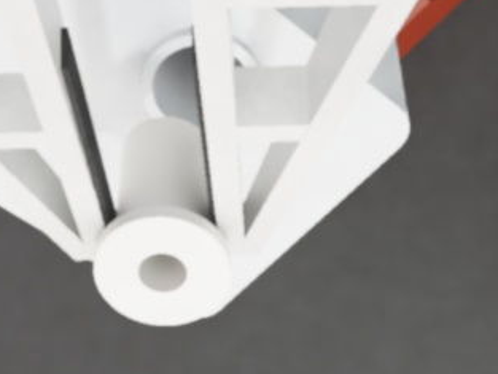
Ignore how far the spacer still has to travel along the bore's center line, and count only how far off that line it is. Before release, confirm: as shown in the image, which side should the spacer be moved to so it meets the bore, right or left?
Right

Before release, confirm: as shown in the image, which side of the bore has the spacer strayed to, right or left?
Left

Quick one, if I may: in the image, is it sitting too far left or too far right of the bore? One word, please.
left

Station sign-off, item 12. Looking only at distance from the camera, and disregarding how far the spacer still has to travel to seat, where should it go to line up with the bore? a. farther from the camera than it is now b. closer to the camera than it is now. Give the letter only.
b

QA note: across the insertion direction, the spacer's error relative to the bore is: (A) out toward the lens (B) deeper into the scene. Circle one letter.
B

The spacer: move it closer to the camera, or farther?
Closer

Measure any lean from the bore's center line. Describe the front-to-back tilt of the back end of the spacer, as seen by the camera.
Leaning toward the camera

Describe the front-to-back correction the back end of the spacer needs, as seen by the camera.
Leaning away from the camera

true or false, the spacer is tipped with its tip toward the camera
false
